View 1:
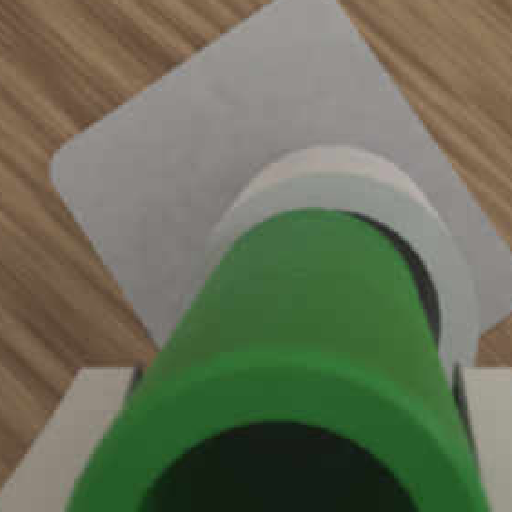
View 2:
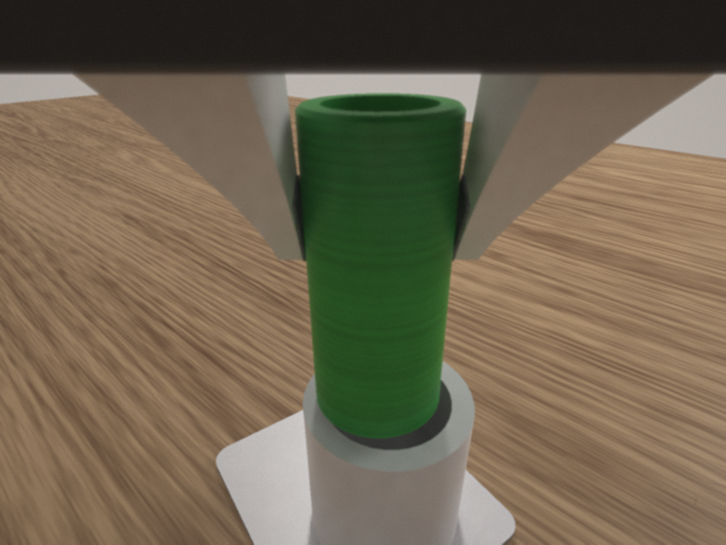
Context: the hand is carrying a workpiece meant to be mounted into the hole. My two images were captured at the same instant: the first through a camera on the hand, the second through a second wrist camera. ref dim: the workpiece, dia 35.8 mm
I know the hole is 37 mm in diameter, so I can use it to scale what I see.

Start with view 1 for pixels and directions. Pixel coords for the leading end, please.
x=312, y=318

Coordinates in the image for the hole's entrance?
x=330, y=322

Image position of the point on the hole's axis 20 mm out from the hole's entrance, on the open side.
x=330, y=362

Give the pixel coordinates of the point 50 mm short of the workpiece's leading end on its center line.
x=296, y=440

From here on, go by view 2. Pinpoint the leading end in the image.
x=377, y=389

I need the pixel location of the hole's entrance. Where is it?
x=388, y=397

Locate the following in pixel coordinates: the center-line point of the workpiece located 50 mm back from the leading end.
x=378, y=231

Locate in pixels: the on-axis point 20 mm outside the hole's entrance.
x=390, y=343

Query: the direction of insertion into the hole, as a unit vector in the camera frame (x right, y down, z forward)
[0.00, 0.88, 0.48]

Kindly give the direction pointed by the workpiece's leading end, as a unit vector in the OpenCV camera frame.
[0.01, 0.88, 0.47]

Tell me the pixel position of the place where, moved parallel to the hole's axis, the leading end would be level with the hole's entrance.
x=377, y=394

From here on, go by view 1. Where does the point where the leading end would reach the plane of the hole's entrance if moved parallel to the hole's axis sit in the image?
x=312, y=315

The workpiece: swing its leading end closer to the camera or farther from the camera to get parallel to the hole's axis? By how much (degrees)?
closer, 0.7°

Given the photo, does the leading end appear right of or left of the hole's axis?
left

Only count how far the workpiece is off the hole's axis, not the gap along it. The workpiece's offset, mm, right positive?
-3.1 mm

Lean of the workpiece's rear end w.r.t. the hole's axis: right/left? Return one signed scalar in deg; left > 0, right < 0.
0.5

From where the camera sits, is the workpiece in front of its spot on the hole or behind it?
in front

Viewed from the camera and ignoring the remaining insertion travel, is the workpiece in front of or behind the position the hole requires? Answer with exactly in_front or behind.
in_front
